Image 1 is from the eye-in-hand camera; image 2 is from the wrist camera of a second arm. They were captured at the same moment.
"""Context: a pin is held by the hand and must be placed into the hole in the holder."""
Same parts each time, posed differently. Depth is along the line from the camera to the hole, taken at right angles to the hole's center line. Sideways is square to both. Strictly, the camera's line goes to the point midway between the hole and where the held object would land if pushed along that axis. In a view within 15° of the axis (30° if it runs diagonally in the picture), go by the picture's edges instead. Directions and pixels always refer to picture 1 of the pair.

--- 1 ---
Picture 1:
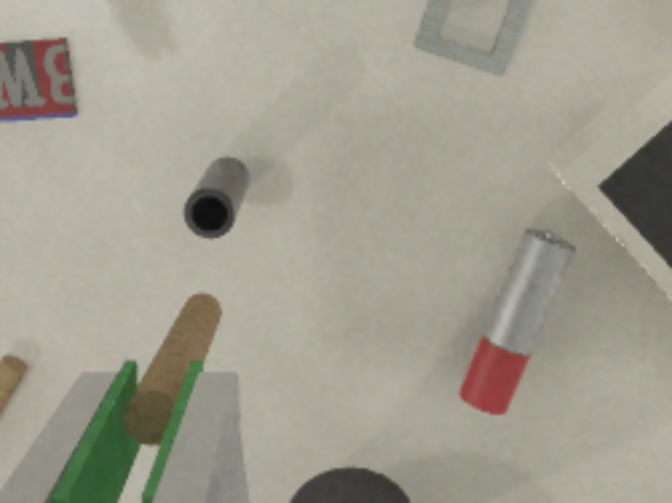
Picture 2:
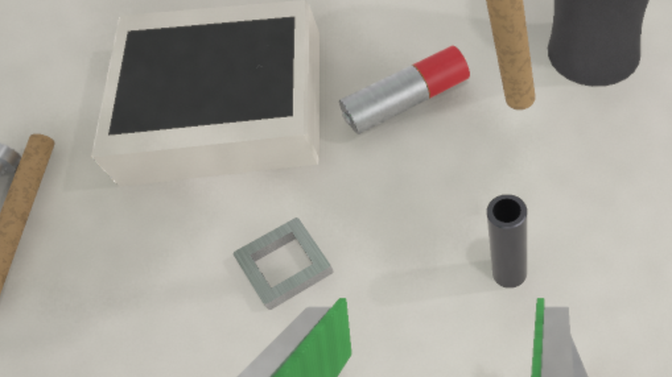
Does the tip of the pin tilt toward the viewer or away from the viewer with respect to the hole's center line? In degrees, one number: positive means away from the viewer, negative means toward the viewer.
6.7

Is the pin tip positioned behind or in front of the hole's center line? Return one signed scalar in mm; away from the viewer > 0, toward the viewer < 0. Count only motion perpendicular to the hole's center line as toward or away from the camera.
9
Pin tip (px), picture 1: [202, 311]

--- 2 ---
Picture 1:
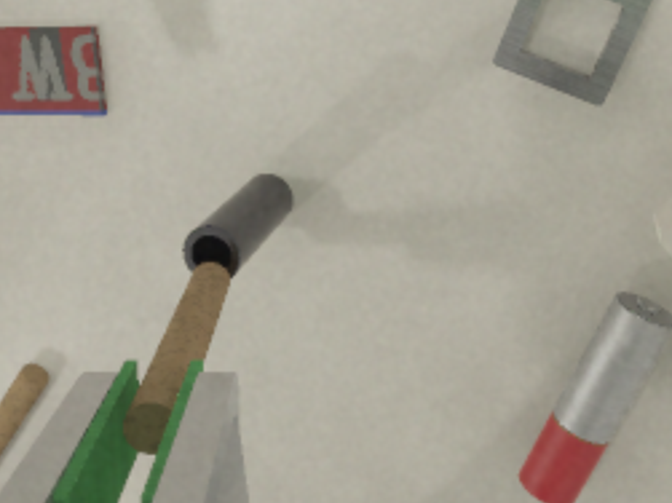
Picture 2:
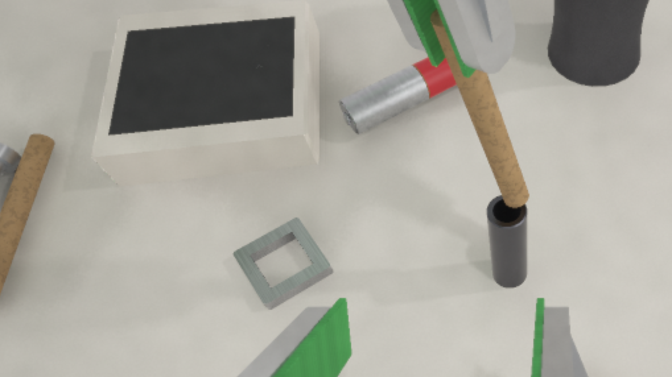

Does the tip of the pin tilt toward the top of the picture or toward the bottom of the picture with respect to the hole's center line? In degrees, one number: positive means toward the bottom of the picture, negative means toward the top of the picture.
3.6

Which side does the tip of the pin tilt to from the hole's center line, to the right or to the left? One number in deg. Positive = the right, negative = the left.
-12.2

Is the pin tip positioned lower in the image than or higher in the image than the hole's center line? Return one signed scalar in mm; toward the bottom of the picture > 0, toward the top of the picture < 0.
5
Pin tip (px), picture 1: [210, 281]

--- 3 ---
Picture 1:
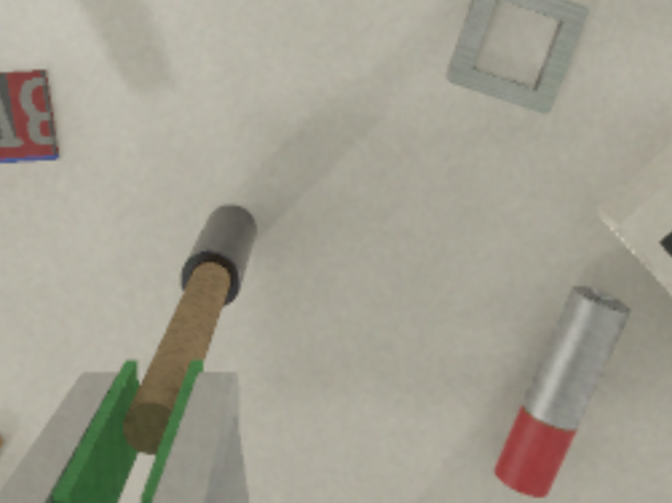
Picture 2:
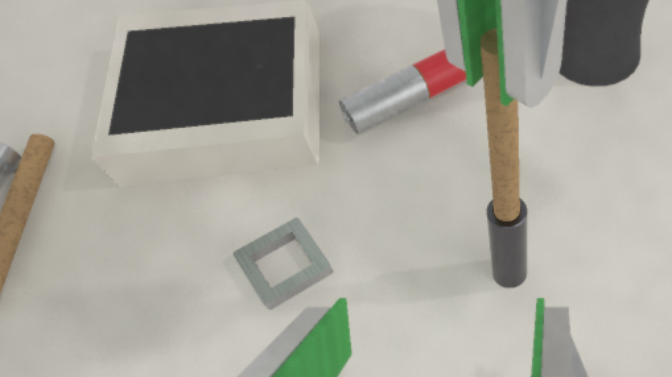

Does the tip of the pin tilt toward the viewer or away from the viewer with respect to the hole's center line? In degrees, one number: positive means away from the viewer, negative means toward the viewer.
0.0

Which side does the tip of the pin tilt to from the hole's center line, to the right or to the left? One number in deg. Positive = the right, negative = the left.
0.0

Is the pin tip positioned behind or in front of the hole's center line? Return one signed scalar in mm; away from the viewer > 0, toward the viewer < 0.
0
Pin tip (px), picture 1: [210, 281]
